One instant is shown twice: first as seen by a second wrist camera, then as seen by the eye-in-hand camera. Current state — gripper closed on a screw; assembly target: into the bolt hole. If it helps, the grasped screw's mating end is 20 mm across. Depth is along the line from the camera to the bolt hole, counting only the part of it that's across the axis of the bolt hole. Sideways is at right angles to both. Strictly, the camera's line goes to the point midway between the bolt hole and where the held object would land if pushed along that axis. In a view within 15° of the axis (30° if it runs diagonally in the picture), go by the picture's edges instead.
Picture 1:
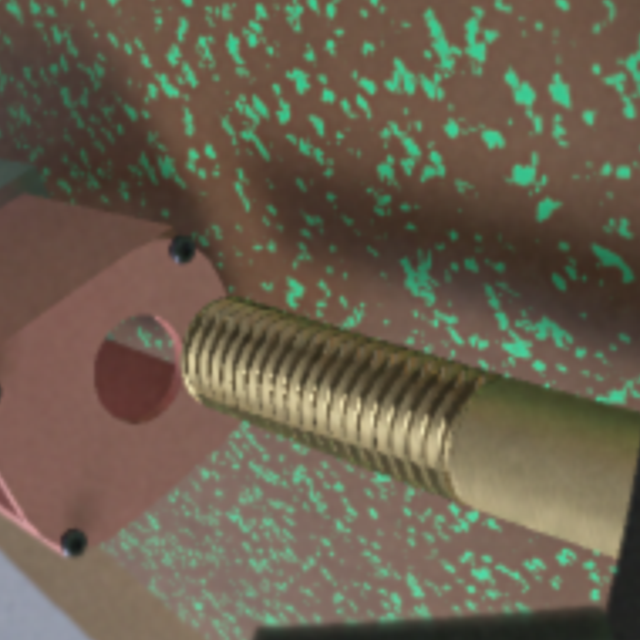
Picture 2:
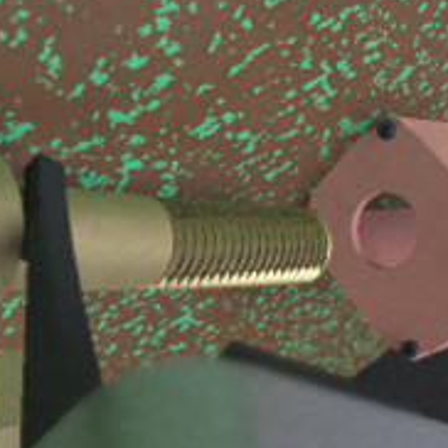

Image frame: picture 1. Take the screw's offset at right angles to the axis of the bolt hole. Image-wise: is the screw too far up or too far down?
Too far up

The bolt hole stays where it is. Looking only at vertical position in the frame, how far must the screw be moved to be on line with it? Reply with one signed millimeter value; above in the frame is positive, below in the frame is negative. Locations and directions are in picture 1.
-8.2 mm

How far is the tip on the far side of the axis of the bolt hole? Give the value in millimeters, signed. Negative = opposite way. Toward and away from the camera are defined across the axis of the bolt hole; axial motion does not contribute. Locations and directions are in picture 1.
-3.9

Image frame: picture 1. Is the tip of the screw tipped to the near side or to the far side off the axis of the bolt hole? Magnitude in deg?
near side, 4°

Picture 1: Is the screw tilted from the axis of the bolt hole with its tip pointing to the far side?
no

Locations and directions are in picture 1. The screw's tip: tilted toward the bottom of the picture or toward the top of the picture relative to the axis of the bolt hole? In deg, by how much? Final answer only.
up, 1°

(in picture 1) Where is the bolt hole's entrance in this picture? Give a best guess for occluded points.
[140, 369]

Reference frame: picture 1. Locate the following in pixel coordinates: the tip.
[222, 351]

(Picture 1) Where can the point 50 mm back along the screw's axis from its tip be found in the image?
[435, 424]

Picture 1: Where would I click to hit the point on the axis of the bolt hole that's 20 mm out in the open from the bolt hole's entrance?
[197, 391]

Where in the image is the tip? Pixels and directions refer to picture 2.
[300, 246]

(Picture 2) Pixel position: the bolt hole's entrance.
[384, 230]

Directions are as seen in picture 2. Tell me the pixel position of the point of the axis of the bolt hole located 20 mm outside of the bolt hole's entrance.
[347, 233]

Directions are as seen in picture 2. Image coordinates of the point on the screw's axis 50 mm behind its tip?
[171, 243]

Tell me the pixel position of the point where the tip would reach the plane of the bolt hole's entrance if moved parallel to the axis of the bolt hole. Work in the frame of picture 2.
[357, 240]

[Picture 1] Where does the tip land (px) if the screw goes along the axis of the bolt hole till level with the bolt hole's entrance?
[137, 322]

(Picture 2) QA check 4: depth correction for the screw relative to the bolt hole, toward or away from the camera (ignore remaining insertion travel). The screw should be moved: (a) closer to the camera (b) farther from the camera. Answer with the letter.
a

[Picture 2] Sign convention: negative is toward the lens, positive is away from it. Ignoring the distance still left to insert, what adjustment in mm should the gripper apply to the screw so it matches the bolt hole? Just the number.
-8.9
